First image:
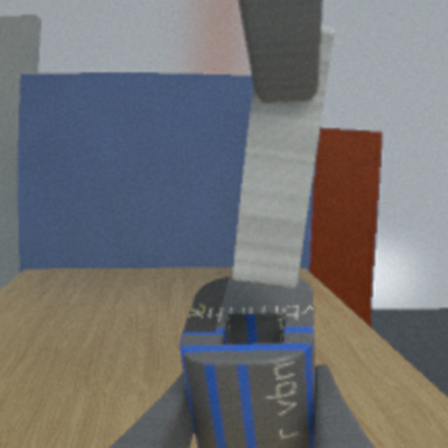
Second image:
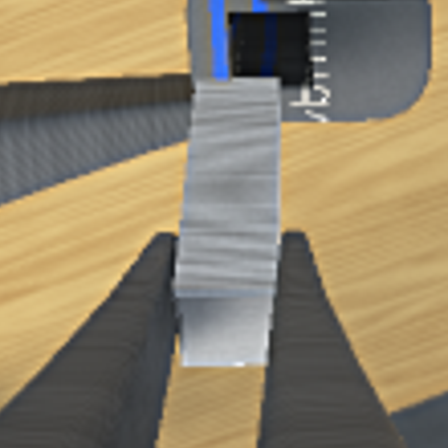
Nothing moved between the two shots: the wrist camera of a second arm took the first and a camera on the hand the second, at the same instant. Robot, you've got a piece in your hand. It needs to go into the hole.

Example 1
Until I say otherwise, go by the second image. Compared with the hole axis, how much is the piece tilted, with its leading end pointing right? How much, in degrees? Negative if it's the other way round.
-4.2
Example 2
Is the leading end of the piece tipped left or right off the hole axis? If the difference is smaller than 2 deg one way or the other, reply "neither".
left
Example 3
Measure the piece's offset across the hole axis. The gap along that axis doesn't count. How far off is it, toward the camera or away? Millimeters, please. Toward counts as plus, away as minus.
-4.1 mm
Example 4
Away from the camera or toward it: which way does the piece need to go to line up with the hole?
toward
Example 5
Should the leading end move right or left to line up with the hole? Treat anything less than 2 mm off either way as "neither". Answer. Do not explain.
right
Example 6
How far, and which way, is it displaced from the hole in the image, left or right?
2.7 mm left
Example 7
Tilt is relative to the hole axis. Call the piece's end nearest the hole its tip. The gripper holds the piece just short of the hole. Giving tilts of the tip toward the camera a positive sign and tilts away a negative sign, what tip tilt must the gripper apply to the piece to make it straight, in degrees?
-8.7°
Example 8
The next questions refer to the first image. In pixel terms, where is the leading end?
(266,272)
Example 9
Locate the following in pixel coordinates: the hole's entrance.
(254,326)
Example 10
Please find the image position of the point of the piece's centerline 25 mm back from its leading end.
(284,131)
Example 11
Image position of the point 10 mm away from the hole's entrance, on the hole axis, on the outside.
(250,279)
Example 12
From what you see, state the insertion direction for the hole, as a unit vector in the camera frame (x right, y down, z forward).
[0.01, 0.86, 0.50]
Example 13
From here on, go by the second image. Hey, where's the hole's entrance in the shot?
(271,51)
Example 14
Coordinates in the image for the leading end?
(239,111)
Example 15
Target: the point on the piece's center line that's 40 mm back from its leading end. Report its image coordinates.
(229,317)
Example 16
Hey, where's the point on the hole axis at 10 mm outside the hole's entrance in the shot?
(266,78)
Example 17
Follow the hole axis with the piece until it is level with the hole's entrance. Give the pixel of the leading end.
(246,74)
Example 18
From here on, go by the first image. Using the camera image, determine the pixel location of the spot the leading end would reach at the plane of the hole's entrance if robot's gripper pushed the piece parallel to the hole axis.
(271,336)
